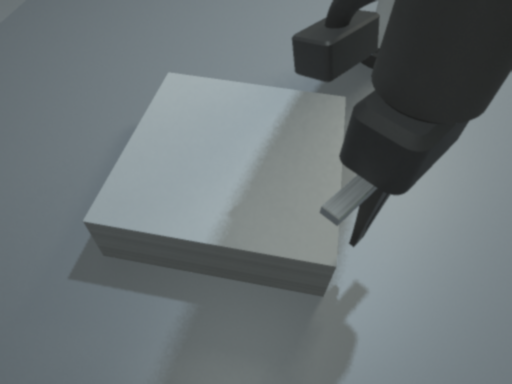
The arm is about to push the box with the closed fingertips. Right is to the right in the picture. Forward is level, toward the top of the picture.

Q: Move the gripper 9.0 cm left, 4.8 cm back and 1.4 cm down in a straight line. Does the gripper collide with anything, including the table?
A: Yes
